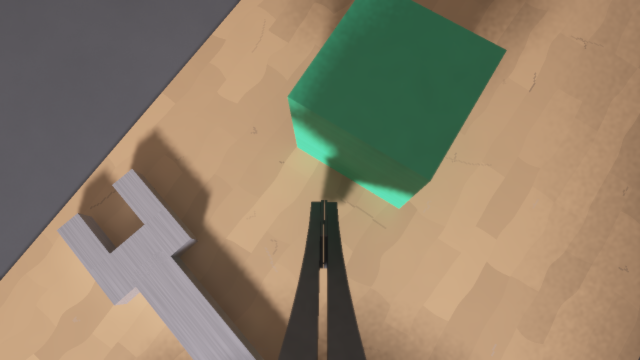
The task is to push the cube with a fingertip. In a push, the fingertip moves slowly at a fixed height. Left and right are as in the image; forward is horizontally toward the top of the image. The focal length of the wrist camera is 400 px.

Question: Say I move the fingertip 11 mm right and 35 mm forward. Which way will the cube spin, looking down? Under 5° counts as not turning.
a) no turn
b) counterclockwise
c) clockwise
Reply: c
